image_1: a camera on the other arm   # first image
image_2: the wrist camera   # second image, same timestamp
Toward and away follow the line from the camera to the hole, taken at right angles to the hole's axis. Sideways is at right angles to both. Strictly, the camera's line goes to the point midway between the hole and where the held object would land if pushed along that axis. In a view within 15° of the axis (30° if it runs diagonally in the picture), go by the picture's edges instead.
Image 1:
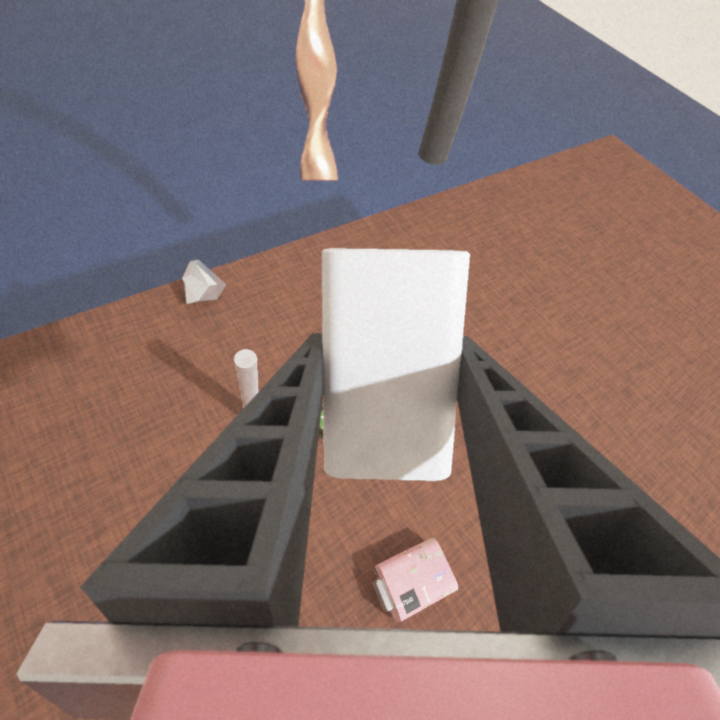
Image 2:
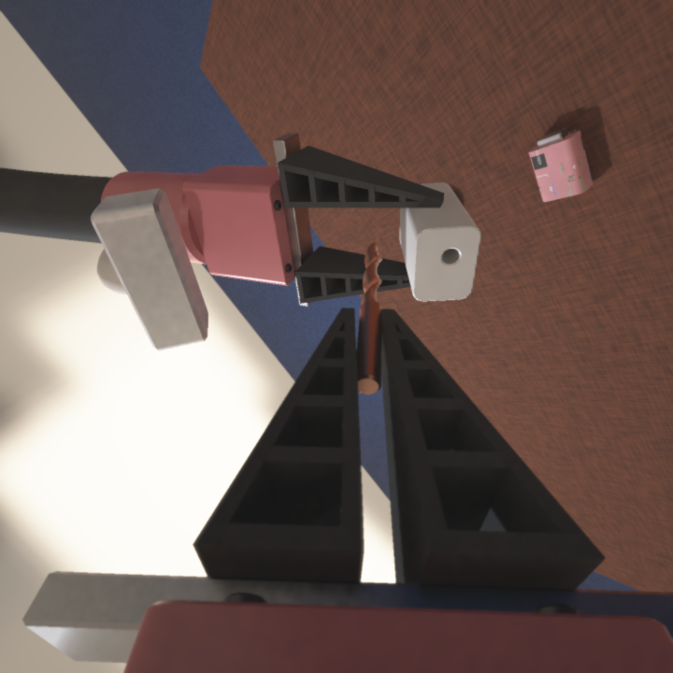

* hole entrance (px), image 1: (375, 249)
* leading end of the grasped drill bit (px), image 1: (319, 180)
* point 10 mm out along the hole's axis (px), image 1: (376, 207)
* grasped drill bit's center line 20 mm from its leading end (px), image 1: (315, 38)
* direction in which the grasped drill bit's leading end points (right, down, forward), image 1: [-0.01, 0.94, 0.34]
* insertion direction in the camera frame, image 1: [-0.02, 0.96, 0.27]
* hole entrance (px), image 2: (450, 257)
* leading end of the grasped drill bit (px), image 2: (373, 249)
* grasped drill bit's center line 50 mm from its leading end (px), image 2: (370, 330)
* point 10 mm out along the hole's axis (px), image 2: (456, 268)
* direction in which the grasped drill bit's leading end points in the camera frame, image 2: [0.10, -0.62, 0.78]
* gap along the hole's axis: 11.7 mm
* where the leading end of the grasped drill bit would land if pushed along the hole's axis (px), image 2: (372, 237)
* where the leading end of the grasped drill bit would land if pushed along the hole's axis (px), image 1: (319, 250)
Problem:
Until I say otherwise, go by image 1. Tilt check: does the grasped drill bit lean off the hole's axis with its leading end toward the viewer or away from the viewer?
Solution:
away
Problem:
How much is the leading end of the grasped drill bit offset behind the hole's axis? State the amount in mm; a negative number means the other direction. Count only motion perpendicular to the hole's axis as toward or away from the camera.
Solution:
-31.6
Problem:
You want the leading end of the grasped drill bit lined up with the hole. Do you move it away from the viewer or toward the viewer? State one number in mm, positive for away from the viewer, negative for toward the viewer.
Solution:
31.6
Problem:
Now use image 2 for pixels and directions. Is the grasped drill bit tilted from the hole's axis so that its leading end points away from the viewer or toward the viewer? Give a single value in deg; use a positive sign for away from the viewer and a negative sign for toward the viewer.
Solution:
2
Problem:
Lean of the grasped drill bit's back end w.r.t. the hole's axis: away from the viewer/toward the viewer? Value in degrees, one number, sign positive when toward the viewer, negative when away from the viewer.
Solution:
2
